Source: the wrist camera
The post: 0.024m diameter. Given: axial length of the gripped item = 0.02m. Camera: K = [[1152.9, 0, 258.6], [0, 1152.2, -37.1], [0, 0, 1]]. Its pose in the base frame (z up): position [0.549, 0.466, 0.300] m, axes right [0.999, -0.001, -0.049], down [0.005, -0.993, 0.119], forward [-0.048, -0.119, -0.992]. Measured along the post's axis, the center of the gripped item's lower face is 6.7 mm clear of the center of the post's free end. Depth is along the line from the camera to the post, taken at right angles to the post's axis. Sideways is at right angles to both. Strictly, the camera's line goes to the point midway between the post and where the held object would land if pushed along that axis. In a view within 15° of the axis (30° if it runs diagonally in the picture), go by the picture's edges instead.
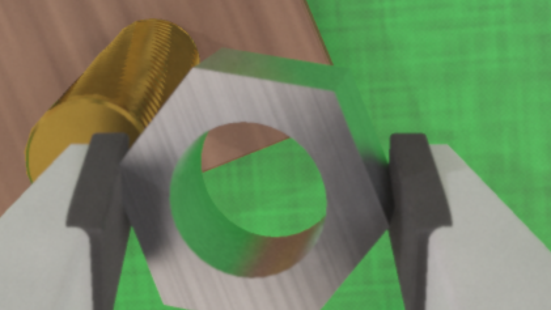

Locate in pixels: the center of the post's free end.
(88, 162)

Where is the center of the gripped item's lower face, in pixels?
(271, 166)

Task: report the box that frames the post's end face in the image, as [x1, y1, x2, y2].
[28, 102, 148, 220]

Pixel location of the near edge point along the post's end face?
(109, 107)

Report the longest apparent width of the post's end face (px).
121 px

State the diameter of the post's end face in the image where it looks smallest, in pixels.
116 px

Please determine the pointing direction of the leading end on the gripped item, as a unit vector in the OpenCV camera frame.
[0.19, -0.09, 0.98]

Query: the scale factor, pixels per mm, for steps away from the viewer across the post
5.4

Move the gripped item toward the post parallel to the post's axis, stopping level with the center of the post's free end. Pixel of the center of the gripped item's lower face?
(272, 155)

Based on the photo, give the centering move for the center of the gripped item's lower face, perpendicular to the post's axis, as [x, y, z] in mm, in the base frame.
[-33.1, -1.7, 0.0]

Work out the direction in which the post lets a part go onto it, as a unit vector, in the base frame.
[0.00, 0.00, -1.00]

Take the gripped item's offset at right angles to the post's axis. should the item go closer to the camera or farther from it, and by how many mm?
farther from the camera, 14.0 mm

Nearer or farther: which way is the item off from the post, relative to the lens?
Nearer

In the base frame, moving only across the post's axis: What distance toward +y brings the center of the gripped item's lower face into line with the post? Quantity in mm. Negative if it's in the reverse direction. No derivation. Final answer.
-1.7

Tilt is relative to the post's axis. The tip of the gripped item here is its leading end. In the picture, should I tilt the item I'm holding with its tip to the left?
Yes

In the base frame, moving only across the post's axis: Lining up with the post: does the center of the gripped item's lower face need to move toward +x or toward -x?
-x

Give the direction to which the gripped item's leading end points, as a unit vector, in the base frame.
[0.15, -0.03, -0.99]

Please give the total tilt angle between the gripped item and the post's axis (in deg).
8.6°
